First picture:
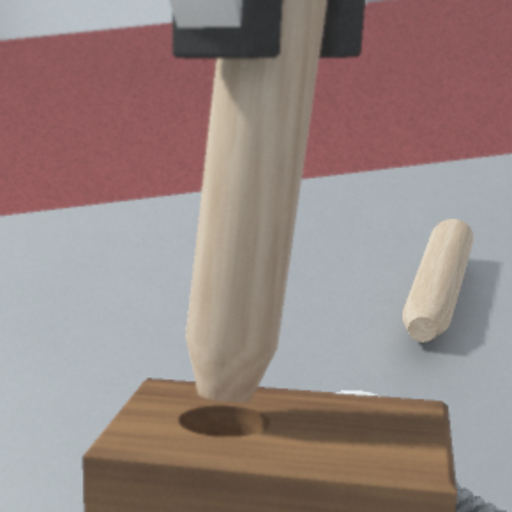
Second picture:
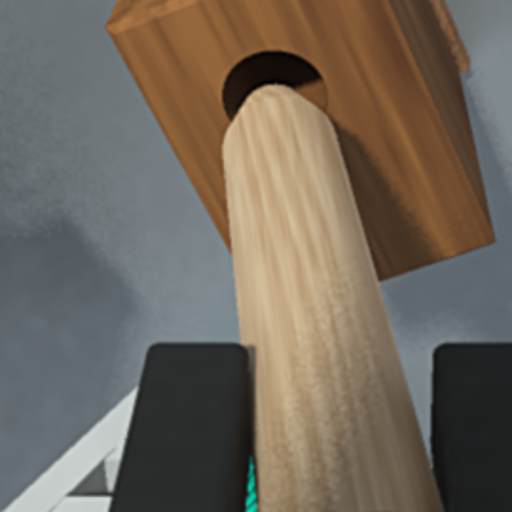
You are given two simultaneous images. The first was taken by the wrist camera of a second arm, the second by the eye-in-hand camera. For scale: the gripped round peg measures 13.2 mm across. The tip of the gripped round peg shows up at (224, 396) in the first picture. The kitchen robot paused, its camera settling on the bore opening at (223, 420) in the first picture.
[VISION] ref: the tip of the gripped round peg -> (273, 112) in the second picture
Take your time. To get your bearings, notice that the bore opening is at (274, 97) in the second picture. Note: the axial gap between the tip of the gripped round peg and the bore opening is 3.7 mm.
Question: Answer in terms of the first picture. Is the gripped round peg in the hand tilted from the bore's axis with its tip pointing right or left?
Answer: left

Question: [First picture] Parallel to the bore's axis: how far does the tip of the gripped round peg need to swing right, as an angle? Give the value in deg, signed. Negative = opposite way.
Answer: 5

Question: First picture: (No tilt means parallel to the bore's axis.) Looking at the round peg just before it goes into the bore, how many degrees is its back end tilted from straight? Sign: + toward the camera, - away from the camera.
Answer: -8°

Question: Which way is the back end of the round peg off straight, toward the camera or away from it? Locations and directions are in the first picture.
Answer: Away from the camera, by 8°.

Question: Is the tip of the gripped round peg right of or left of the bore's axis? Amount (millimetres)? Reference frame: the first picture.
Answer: 0 mm
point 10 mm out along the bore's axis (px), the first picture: (226, 354)
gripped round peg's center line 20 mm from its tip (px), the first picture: (242, 255)
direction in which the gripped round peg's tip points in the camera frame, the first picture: [-0.10, 0.95, 0.28]
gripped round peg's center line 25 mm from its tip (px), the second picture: (297, 239)
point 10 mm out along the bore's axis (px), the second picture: (269, 140)
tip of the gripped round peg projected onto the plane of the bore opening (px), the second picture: (275, 97)
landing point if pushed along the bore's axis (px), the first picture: (223, 420)
